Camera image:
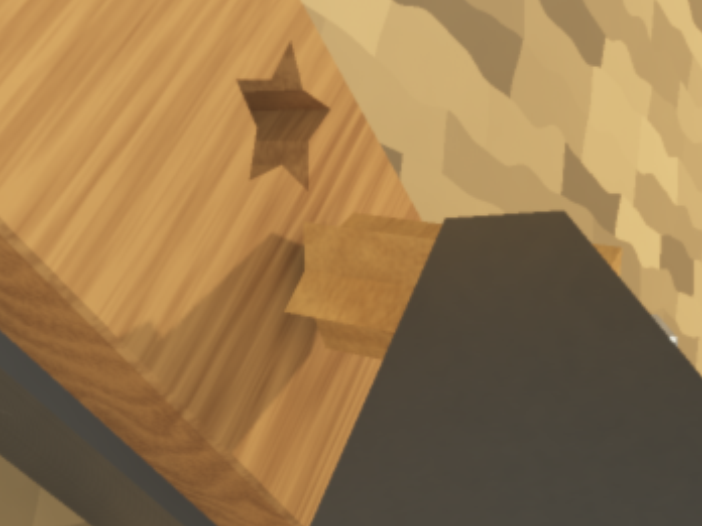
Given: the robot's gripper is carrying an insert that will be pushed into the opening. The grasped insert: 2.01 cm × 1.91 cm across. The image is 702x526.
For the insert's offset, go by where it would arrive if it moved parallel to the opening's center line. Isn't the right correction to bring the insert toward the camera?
Yes
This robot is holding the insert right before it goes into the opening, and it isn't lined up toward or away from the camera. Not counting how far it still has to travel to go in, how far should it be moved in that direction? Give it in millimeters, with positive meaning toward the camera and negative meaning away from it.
+8 mm
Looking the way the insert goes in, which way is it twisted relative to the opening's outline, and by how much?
Clockwise, 25°
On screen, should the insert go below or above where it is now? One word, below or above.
above
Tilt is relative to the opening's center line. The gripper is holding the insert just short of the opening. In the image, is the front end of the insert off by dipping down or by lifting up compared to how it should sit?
up
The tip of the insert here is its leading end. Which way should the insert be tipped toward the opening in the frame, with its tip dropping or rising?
dropping
